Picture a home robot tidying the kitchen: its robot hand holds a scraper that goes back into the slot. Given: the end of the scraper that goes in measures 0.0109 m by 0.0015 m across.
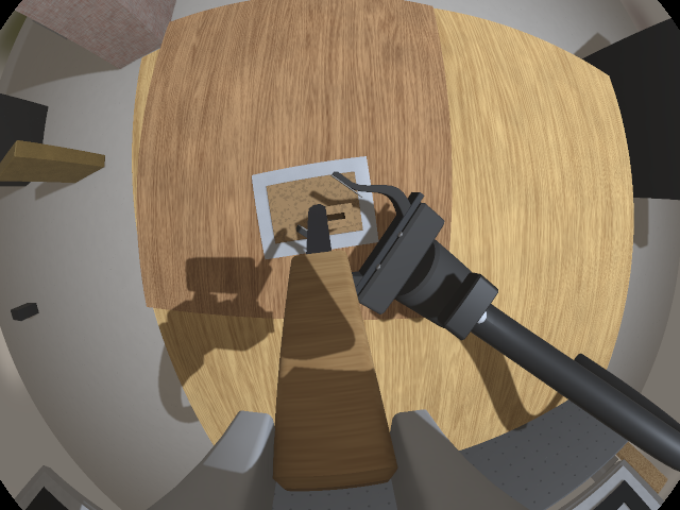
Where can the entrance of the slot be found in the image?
(335, 216)
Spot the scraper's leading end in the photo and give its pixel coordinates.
(317, 204)
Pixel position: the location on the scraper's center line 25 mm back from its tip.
(317, 217)
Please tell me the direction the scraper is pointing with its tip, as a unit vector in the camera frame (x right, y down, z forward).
[-0.10, -0.48, 0.87]
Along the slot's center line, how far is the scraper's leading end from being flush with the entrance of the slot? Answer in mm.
Unclear from nearly end-on: about 22 to 43 mm. A side view would settle it.
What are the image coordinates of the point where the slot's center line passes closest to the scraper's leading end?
(336, 217)
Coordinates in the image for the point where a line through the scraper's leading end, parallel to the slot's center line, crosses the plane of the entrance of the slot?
(319, 206)
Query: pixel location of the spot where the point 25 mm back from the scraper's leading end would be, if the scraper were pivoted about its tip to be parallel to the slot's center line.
(314, 203)
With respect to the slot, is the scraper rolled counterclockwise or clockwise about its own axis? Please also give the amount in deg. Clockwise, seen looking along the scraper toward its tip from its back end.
Clockwise, 2°
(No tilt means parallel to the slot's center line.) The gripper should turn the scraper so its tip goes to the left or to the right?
So the tip goes to the right.
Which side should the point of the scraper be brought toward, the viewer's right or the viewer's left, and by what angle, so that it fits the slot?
The viewer's right, 4°
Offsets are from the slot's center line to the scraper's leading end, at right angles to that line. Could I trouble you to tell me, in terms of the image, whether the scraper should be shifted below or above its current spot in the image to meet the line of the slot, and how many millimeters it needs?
Below, 8.6 mm
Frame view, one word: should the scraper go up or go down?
down
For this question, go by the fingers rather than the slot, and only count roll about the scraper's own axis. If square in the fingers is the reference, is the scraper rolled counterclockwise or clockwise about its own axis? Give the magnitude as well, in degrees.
Counterclockwise, 6°
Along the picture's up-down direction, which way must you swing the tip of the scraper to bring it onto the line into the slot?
Downward
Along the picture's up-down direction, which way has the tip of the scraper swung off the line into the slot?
Upward
